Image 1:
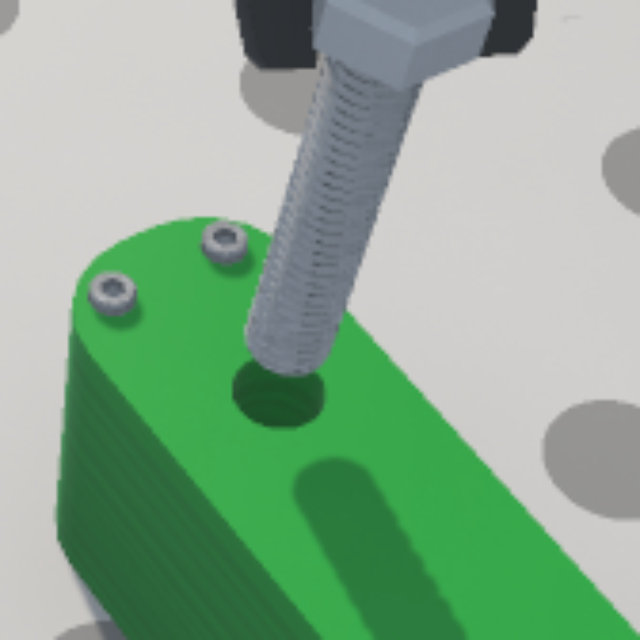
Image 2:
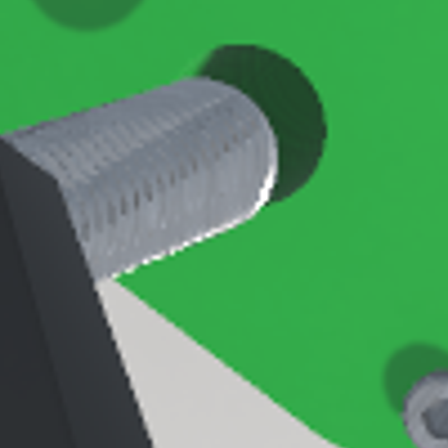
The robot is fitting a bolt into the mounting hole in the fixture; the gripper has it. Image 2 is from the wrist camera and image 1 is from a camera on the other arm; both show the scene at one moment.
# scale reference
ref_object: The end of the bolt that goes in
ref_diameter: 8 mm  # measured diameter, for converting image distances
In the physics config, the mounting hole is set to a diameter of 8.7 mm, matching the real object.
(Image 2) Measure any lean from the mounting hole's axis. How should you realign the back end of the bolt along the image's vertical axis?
Tilt it down
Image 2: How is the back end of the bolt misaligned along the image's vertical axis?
Tilted up
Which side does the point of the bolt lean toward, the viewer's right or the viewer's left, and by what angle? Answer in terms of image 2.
The viewer's right, 5°
